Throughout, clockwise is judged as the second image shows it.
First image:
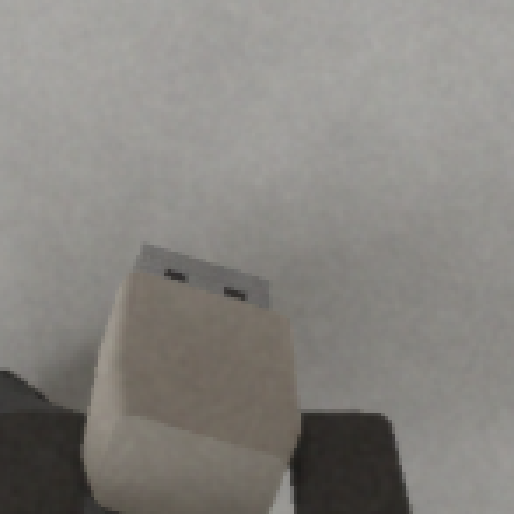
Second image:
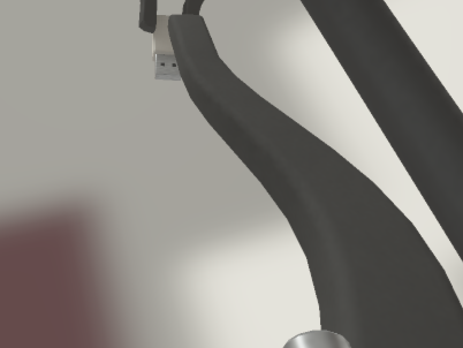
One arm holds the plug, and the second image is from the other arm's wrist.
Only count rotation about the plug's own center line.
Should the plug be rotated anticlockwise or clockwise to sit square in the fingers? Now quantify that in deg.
17° clockwise

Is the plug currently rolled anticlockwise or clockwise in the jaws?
anticlockwise

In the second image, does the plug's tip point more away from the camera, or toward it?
toward
